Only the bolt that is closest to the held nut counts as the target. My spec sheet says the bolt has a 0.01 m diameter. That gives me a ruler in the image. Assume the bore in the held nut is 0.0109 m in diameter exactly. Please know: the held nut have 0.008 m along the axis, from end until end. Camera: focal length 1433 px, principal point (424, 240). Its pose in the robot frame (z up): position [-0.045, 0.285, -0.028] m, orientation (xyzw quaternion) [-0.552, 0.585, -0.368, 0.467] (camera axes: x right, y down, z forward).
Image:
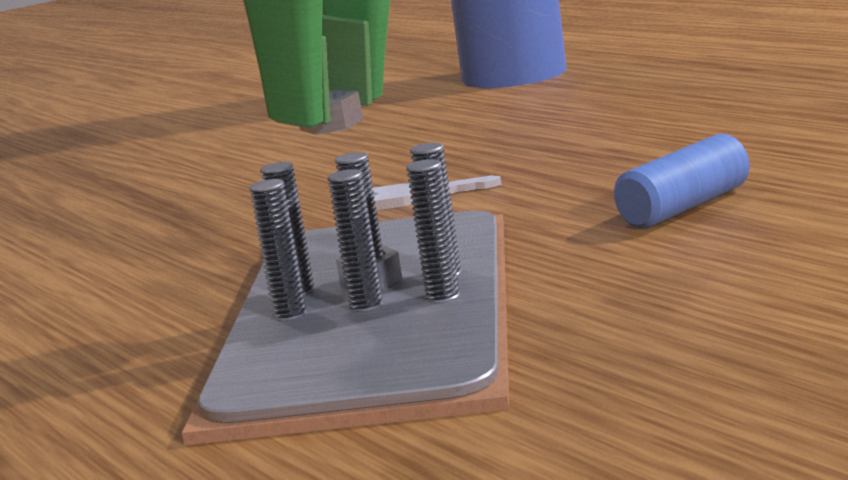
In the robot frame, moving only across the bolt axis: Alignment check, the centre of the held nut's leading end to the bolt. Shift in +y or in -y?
-y

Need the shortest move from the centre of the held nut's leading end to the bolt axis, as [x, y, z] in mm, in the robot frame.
[-3.1, -4.5, 0.0]

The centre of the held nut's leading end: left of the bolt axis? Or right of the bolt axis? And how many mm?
4.0 mm left

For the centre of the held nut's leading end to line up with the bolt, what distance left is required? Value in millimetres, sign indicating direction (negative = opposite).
-4.0

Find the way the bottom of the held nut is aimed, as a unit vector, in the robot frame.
[0.03, -0.03, -1.00]

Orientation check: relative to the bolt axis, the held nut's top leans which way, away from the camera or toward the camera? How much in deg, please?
1.4° toward

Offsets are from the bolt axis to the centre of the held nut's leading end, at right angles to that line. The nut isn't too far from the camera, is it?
Yes, it is.

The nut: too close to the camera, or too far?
Too far

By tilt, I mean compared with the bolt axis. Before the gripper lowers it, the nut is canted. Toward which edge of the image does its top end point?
Left

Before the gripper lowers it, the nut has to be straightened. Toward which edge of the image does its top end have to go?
Right
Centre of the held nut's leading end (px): (331, 125)
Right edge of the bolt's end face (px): (367, 153)
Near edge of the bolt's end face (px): (351, 160)
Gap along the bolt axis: 9.0 mm
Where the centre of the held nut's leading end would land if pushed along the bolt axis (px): (336, 155)
